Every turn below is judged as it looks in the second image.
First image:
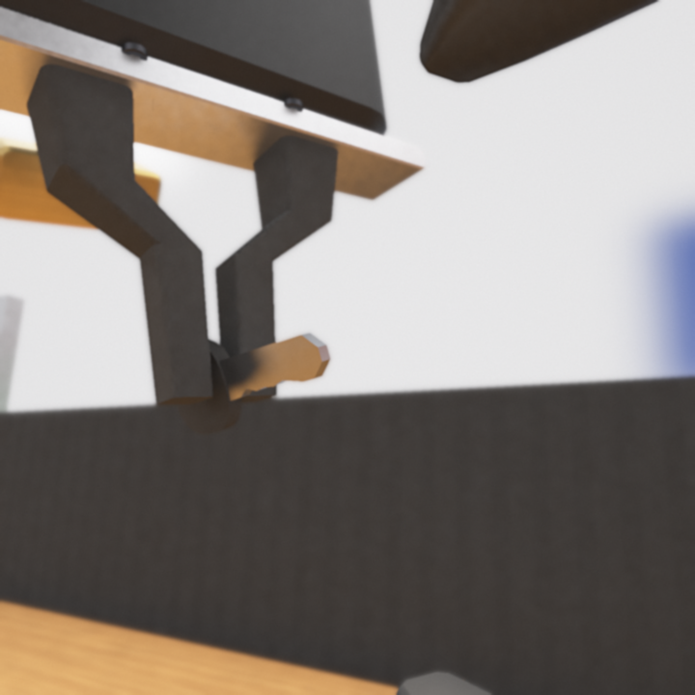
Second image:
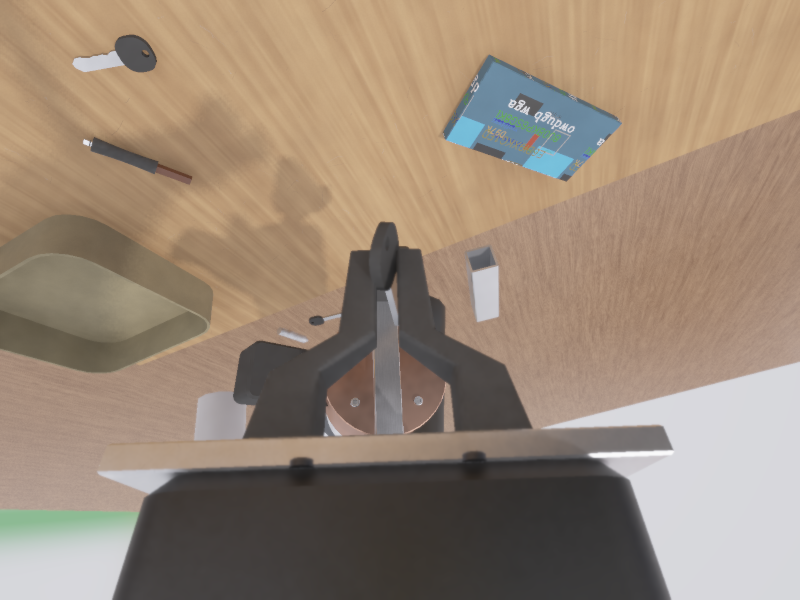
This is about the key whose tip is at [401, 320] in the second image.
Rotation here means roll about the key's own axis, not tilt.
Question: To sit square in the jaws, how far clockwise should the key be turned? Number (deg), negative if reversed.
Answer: -15
